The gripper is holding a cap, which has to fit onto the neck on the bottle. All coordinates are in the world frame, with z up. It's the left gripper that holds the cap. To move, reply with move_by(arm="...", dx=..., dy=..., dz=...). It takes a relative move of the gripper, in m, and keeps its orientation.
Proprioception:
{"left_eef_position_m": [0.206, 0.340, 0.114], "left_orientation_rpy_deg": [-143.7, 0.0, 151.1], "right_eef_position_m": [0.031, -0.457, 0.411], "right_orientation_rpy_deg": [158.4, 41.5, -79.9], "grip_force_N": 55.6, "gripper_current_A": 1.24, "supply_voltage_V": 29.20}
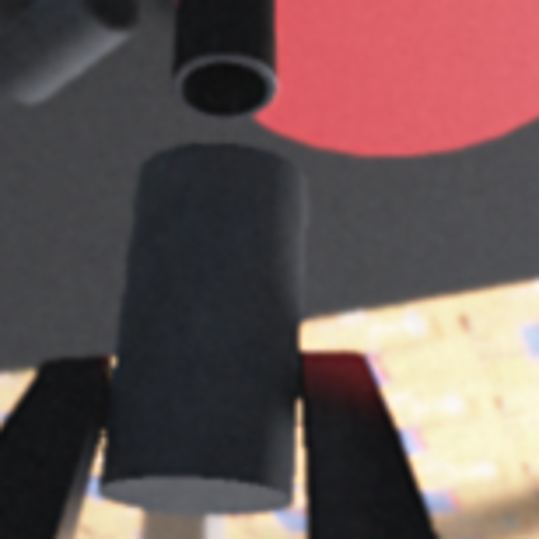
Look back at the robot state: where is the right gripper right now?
[0.031, -0.457, 0.411]

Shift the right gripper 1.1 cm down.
move_by(arm="right", dx=0.000, dy=0.000, dz=-0.011)

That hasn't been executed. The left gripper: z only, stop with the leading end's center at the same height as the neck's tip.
move_by(arm="left", dx=0.000, dy=0.000, dz=-0.011)

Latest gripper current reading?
1.24 A
